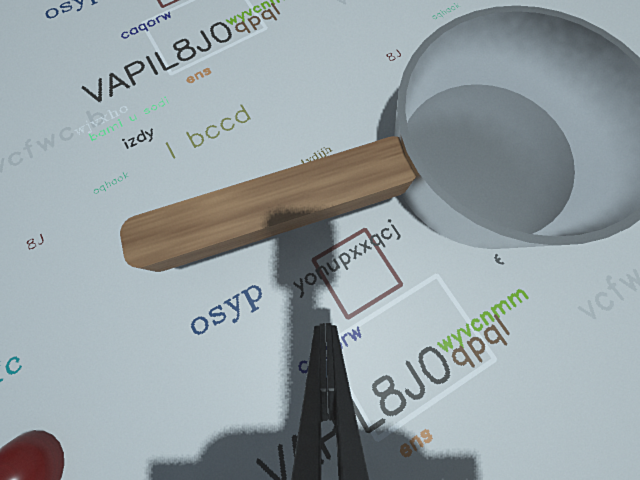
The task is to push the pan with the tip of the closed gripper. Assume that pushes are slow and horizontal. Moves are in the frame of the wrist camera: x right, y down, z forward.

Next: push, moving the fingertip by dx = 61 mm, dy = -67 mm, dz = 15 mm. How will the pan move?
It slides along with almost no turn.
